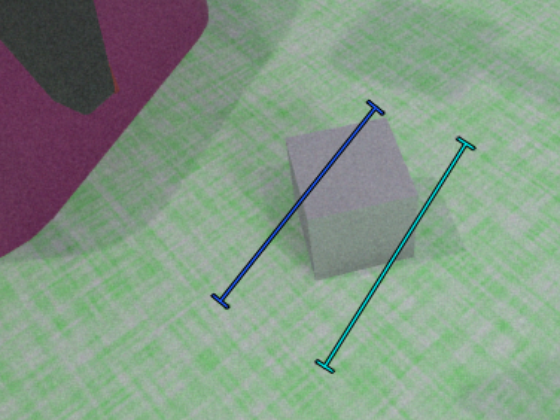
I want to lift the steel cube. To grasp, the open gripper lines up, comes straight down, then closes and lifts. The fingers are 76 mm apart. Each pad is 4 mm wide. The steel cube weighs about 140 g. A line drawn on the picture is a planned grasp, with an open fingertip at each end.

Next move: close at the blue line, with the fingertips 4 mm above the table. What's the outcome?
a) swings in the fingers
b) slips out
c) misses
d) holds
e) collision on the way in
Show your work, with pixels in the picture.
Open fingertips: (220, 301) and (375, 107)
Way in: clear.
The fingers overlap it by 22 mm from their tips.
They meet a corner or a slope.
That's too steep for friction to hold.
Answer: b
